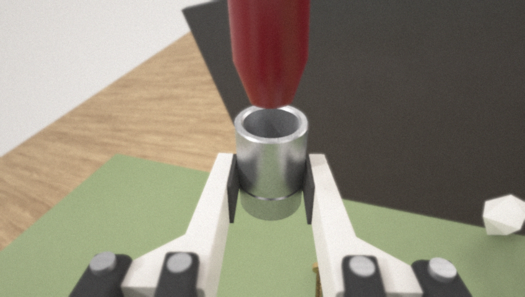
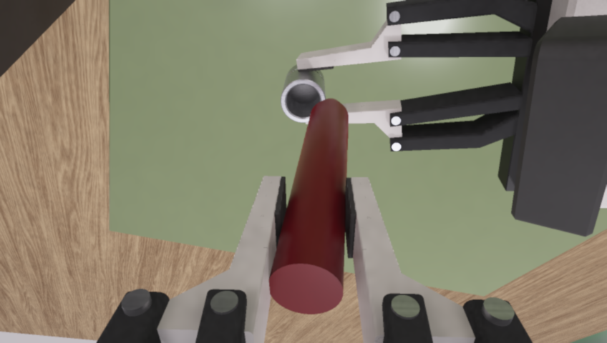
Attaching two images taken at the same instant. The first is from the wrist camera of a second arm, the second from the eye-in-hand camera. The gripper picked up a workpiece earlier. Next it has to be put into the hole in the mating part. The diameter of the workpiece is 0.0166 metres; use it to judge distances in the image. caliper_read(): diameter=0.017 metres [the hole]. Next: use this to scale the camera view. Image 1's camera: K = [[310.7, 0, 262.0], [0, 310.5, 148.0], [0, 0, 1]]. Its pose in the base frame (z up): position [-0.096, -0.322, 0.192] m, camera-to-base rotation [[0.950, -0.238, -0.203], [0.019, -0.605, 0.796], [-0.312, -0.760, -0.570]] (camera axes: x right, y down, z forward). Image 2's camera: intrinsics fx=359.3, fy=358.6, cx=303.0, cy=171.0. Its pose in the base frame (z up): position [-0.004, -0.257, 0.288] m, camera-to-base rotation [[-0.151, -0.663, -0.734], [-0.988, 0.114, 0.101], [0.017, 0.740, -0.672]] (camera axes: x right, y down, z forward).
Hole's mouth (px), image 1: (271, 120)
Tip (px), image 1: (271, 99)
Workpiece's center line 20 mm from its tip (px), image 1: (269, 9)
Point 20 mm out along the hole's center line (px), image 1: (271, 55)
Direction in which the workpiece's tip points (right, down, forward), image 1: [0.04, 0.85, 0.53]
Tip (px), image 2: (330, 108)
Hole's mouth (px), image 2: (303, 101)
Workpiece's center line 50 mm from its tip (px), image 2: (322, 166)
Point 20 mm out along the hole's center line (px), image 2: (301, 117)
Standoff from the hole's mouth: 14.0 mm
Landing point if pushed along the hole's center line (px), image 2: (329, 98)
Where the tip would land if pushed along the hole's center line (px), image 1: (271, 146)
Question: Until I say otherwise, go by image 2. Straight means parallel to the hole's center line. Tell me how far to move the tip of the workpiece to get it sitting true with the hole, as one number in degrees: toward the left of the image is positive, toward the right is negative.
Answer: 5.1°
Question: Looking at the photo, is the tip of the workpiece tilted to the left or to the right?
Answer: To the right.
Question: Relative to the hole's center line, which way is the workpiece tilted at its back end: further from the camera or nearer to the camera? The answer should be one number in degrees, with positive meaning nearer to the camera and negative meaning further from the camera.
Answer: -2.4
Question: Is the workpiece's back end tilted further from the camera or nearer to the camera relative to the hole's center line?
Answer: Further
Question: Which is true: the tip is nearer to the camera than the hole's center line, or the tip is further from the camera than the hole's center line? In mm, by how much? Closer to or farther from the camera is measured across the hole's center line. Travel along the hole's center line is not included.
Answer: Nearer, 1.5 mm
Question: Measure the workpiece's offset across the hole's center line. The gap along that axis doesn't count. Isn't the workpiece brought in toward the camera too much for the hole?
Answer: Yes
